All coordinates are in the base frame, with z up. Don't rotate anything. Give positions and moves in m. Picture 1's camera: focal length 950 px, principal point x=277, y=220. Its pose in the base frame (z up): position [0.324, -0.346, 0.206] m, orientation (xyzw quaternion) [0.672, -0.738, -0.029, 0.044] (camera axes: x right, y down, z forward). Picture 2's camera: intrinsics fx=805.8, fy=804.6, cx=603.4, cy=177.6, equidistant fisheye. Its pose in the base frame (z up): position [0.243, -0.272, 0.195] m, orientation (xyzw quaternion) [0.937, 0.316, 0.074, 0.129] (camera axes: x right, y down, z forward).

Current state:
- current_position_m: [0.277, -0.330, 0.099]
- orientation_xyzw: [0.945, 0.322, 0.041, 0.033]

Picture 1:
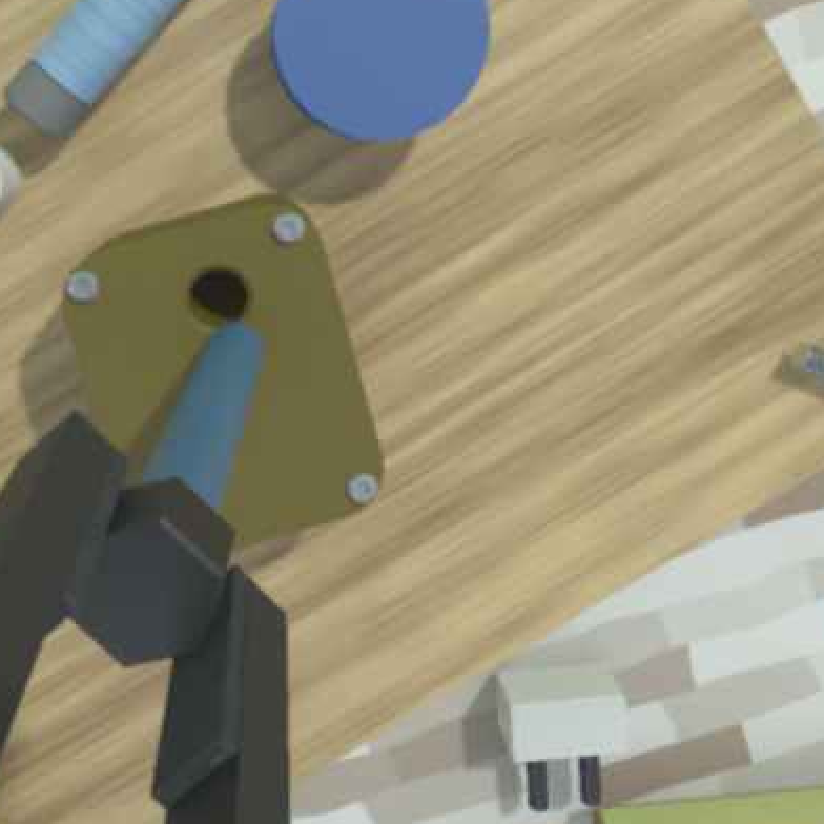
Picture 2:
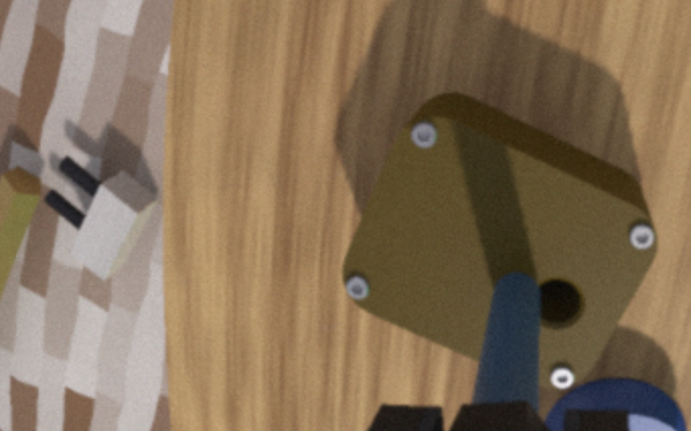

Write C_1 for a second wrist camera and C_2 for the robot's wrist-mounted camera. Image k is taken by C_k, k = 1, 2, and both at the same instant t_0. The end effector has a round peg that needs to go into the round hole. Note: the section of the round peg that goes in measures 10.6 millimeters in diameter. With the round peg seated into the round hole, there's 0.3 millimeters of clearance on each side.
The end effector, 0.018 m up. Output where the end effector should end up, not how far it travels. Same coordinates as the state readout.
[0.277, -0.330, 0.117]
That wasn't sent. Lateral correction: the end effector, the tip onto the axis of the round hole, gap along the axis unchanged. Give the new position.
[0.286, -0.327, 0.099]
